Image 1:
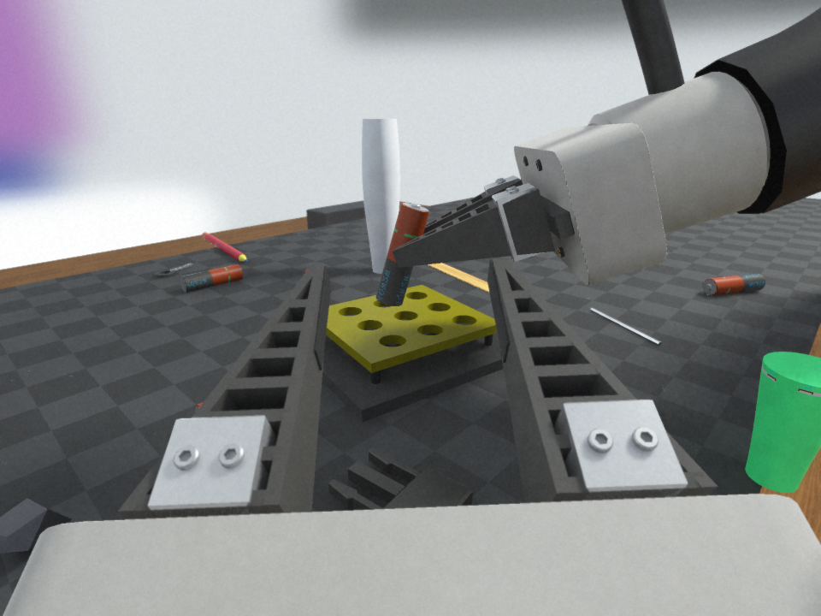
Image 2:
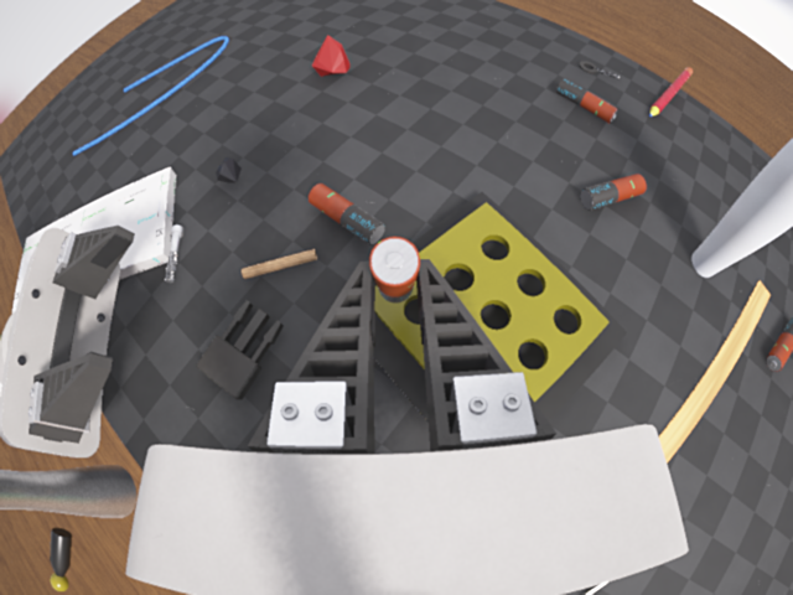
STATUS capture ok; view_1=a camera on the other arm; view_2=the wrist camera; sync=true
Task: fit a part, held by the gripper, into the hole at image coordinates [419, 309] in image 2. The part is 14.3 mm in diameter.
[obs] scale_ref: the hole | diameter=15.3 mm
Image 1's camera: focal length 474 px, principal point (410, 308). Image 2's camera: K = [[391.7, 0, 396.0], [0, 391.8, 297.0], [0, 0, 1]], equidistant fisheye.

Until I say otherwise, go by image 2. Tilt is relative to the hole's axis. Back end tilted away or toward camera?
toward
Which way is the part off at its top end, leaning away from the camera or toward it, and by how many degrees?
Toward the camera, 16°
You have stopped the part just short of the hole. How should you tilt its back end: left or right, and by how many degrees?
Left, 2°
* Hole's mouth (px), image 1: (392, 340)
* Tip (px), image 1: (388, 300)
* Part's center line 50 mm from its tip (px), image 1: (415, 206)
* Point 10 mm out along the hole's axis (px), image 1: (392, 324)
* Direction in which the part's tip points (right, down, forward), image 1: [-0.27, 0.90, 0.34]
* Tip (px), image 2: (395, 285)
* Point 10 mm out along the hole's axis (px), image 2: (419, 301)
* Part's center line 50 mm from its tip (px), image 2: (394, 261)
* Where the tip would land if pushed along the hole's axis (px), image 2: (398, 309)
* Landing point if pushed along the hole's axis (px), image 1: (389, 348)
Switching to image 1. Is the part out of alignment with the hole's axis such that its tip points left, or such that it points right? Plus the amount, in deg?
Left, 16 deg
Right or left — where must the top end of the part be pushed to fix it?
It must be pushed to the left.
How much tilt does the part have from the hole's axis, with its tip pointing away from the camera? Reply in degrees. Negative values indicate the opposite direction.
0
